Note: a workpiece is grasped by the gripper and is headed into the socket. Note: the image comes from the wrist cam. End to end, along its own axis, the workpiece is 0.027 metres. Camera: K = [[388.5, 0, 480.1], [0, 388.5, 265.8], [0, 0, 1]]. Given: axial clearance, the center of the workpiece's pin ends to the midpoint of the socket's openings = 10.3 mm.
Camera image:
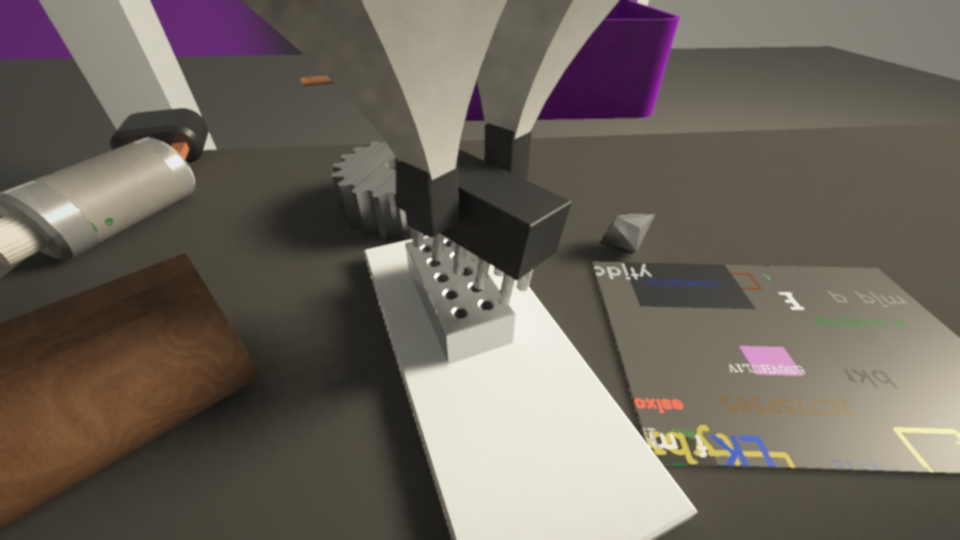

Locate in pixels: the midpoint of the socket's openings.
[454, 274]
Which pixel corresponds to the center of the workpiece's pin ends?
[467, 265]
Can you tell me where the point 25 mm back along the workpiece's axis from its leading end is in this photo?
[479, 183]
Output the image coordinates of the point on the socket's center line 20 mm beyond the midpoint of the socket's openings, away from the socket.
[451, 219]
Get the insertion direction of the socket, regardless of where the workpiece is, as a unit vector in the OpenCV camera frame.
[-0.01, 0.77, 0.64]
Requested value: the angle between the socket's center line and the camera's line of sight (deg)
49°
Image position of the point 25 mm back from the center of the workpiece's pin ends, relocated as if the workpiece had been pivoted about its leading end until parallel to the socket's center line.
[465, 184]
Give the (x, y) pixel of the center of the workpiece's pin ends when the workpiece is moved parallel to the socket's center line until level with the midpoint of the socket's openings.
[468, 291]
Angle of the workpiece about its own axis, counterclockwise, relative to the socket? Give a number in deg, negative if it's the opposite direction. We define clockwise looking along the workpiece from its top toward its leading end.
+27
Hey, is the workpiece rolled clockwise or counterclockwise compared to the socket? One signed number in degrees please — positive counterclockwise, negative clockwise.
+27
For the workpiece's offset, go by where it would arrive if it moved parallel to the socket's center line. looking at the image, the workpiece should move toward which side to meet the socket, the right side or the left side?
the left side
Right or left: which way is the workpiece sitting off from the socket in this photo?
right
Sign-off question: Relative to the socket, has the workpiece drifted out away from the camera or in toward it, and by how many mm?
In toward the camera, 8.3 mm
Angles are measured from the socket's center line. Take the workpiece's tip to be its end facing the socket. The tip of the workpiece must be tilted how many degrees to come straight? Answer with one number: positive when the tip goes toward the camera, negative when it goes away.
-2°
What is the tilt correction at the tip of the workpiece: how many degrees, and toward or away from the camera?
2° away from the camera
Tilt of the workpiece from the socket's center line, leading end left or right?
Left
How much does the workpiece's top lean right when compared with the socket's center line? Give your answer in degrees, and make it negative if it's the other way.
+7
